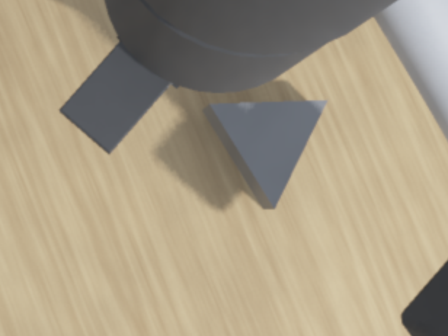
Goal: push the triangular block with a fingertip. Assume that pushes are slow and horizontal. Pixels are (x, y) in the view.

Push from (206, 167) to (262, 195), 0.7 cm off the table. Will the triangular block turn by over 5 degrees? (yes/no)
yes
